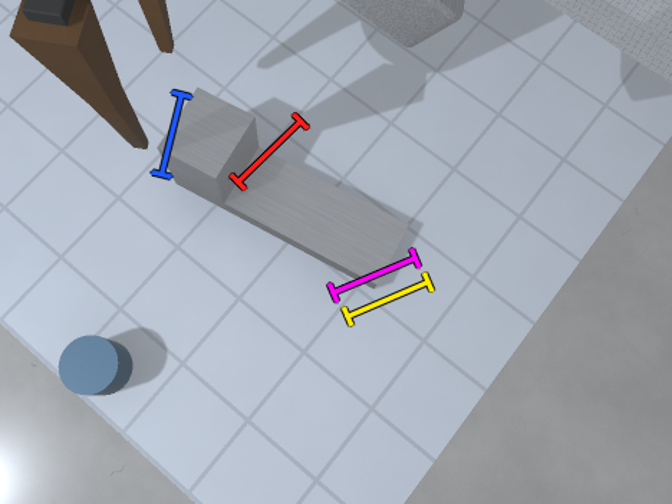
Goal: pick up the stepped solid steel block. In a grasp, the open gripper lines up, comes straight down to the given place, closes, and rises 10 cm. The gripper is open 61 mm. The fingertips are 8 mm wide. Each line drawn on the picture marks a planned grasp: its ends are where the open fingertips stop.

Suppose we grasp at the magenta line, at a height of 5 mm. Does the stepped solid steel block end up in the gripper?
No
